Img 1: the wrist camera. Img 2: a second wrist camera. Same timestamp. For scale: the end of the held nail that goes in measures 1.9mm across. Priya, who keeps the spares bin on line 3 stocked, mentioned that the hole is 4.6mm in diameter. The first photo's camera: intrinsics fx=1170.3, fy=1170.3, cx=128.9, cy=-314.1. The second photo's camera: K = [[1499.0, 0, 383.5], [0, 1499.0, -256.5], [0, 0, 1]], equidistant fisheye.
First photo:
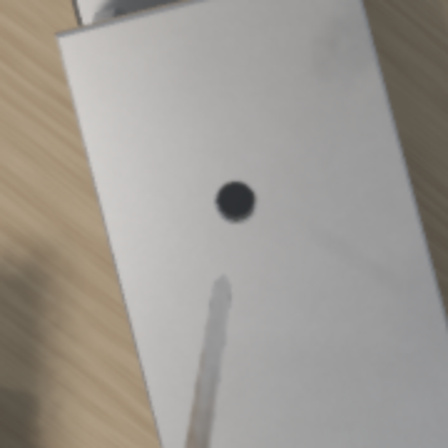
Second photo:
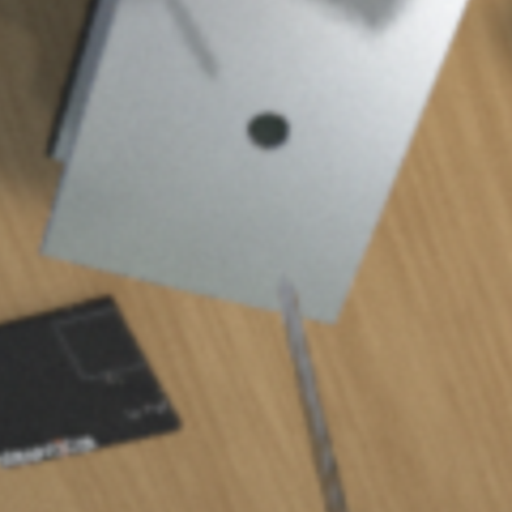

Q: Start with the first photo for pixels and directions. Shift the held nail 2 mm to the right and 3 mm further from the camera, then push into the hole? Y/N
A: No. Swing the held nail's tail end 5.2° to the right, pivoting on its tip. Then make that move, and push it straight in.
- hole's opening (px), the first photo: (236,202)
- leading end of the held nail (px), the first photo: (224,274)
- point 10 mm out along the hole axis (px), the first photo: (239,239)
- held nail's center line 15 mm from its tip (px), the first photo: (211,356)
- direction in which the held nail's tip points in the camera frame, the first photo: [0.15, 0.03, 0.99]
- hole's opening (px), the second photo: (267,131)
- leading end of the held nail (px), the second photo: (282,275)
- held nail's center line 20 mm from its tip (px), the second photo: (313,411)
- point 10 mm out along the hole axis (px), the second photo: (272,178)
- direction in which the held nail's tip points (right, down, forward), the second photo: [-0.19, -0.31, 0.93]
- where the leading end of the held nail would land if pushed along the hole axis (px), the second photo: (270,155)
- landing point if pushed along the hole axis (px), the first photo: (220,180)
